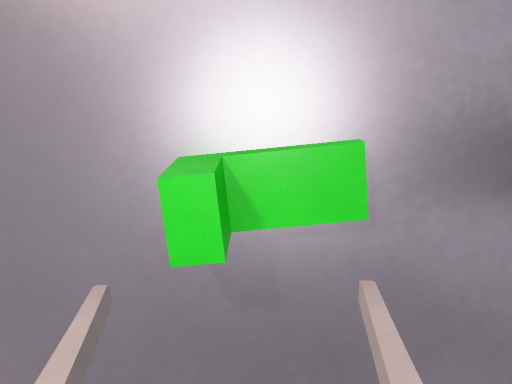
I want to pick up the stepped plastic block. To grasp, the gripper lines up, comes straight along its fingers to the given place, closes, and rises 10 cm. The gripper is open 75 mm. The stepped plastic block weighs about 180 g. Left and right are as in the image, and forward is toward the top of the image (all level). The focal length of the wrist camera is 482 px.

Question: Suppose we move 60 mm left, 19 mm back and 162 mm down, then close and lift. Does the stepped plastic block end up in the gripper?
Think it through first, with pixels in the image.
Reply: Open fingertips: [97, 207] and [214, 205]
Their height above the table: 36 mm
Way in: a finger hits the stepped plastic block at [215, 240].
Answer: No.

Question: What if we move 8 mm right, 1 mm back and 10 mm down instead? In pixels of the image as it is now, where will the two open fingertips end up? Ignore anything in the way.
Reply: [146, 282] and [378, 278]

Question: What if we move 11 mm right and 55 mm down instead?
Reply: [179, 233] and [361, 230]
